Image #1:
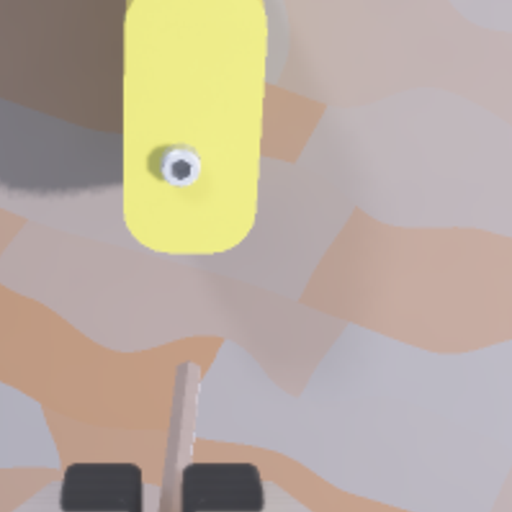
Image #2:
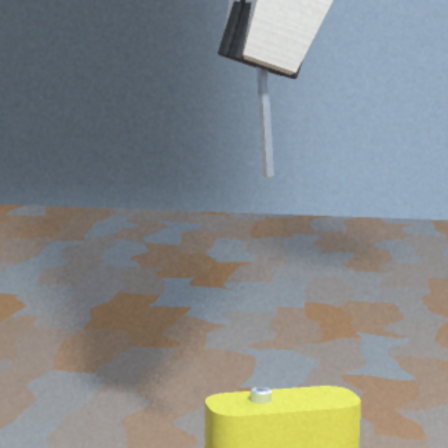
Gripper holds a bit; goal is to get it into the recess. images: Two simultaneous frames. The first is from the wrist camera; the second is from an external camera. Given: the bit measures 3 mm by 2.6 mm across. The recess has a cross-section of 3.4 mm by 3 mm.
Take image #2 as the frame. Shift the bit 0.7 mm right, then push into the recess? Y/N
No. That move goes the wrong way. Swing the bit's back end 5° right and 3° closer to the camera, pivoting on its tip. Shift the bit 0.7 mm left. Then slide it straight in.
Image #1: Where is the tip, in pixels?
(188, 370)
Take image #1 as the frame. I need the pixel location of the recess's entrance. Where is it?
(180, 169)
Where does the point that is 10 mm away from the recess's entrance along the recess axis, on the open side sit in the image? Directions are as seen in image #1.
(181, 198)
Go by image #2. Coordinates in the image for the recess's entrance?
(261, 389)
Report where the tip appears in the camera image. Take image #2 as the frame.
(268, 176)
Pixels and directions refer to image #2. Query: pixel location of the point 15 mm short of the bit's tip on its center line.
(265, 118)
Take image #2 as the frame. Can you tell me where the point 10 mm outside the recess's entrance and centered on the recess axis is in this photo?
(261, 353)
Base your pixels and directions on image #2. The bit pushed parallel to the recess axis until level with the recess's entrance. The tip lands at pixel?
(263, 389)
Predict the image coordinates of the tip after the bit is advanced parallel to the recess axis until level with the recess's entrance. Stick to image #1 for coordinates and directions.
(182, 165)
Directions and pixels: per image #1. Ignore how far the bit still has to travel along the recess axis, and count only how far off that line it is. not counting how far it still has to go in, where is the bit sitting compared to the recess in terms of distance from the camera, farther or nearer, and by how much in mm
nearer, 0.6 mm
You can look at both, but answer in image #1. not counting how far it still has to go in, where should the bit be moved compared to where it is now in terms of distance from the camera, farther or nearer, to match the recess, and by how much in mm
farther, 0.6 mm
